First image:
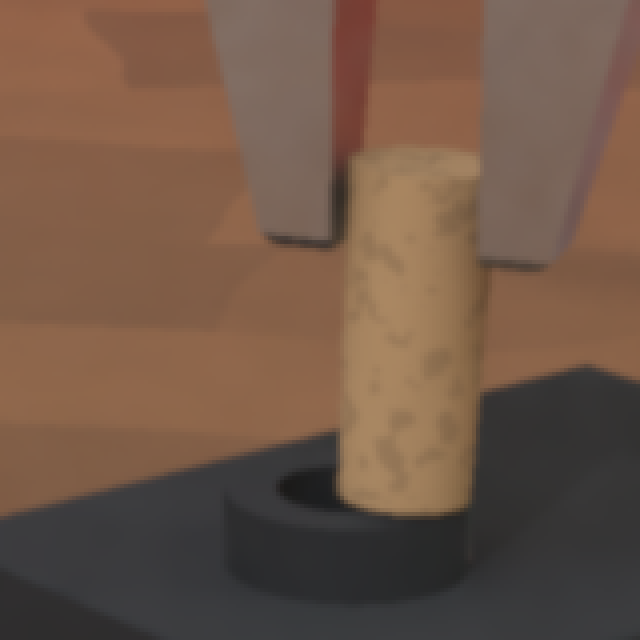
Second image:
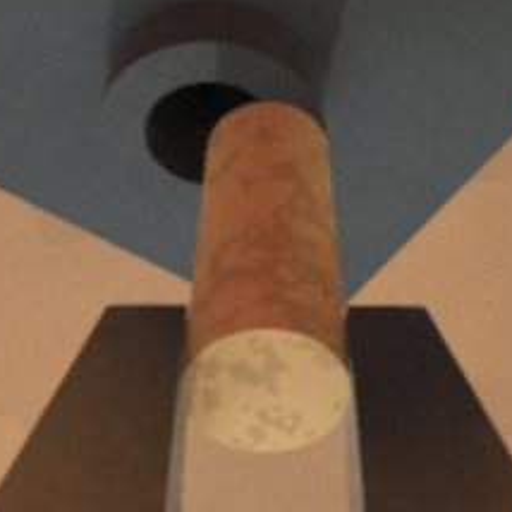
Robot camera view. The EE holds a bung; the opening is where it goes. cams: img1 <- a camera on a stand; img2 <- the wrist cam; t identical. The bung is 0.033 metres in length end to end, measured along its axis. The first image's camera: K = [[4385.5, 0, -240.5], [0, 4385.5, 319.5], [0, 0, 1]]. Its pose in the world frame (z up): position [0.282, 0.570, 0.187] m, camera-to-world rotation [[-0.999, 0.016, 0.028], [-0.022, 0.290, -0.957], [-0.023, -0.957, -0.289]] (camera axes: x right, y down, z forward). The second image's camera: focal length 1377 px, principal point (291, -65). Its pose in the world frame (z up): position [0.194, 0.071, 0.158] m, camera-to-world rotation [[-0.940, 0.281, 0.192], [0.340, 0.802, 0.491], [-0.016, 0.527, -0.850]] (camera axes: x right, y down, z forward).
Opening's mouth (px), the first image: (348, 488)
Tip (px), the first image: (404, 495)
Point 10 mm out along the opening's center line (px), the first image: (349, 392)
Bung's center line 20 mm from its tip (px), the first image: (416, 298)
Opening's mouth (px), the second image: (211, 135)
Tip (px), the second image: (267, 151)
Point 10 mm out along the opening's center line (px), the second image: (204, 199)
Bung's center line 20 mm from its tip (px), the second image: (266, 282)
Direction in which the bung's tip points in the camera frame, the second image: [-0.01, -0.48, 0.88]
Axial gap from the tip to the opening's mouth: 0.5 mm
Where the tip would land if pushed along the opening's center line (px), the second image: (267, 148)
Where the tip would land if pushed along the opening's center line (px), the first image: (403, 500)

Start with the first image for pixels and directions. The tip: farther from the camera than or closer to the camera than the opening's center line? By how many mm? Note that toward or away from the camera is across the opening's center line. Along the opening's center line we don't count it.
3.1 mm closer

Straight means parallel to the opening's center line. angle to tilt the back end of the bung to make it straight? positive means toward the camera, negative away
+3°

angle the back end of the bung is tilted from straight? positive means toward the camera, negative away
-3°

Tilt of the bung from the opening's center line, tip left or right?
Left

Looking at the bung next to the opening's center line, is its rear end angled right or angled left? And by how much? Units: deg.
2° right

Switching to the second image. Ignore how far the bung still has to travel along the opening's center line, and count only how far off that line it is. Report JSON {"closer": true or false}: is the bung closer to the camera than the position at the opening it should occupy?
{"closer": false}

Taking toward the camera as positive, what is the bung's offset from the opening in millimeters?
-1.3 mm
